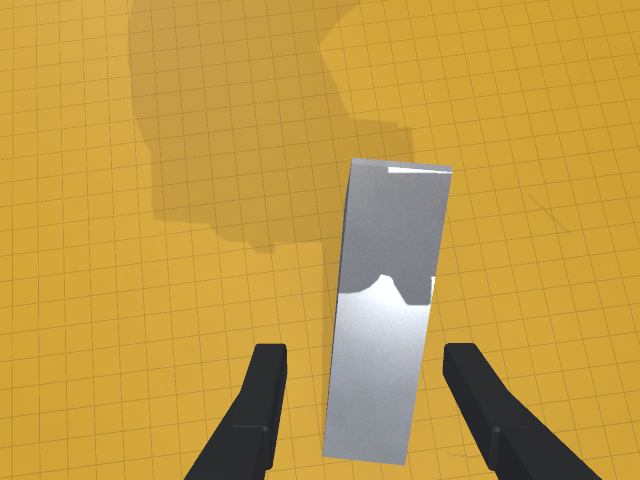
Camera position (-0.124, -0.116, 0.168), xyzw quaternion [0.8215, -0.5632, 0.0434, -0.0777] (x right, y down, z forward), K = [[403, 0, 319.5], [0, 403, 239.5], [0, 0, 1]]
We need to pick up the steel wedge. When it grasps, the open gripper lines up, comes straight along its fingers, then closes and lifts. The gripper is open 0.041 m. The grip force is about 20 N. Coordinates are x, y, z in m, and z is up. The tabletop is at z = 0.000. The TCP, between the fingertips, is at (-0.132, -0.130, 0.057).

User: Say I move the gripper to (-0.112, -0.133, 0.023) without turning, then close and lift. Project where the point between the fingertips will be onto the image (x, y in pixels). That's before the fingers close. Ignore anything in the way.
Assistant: (384, 297)

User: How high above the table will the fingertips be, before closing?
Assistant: 0.023 m

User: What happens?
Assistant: It's held firmly, and lifts cleanly.
